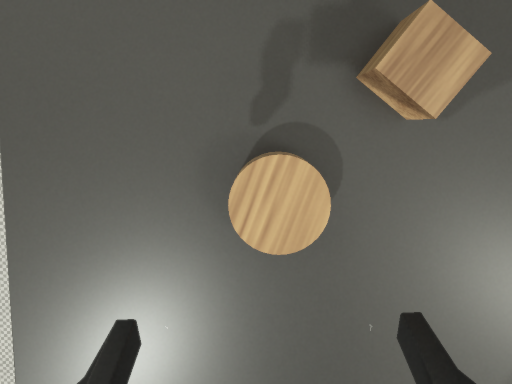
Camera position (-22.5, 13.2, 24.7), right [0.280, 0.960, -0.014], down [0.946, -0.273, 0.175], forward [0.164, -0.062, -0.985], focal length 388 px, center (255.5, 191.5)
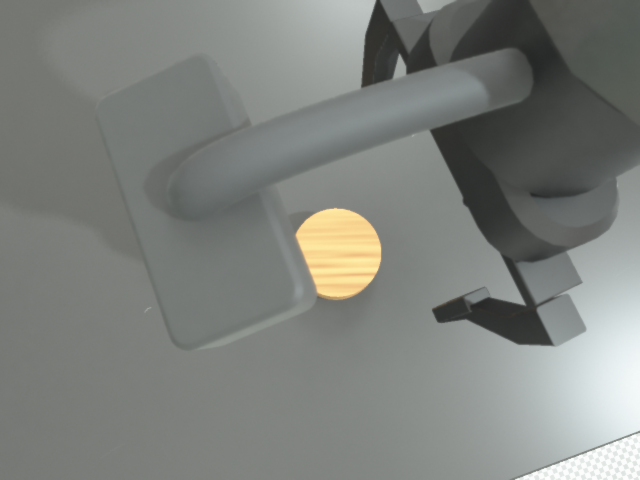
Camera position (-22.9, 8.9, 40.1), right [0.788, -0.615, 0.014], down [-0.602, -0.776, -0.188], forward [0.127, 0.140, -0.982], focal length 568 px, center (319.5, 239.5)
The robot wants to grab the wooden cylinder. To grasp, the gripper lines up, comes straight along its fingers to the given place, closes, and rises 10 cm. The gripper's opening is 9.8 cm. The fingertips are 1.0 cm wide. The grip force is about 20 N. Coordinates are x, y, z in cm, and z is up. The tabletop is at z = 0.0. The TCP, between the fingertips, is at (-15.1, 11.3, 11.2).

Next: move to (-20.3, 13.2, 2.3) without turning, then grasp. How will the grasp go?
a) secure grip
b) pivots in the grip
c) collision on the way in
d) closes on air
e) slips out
e

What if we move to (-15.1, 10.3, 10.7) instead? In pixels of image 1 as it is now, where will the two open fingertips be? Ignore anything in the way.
(117, 332) and (367, 326)

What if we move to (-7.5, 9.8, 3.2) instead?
(196, 379) and (356, 376)
